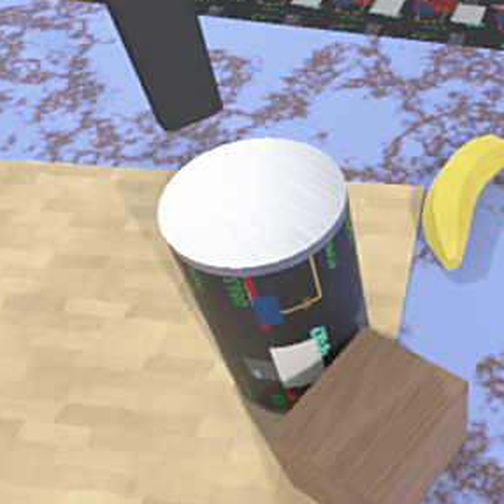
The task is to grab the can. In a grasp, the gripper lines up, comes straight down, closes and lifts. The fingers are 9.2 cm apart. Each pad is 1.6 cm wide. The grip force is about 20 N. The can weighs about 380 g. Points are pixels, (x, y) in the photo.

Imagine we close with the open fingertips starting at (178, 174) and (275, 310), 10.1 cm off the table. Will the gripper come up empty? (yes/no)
no
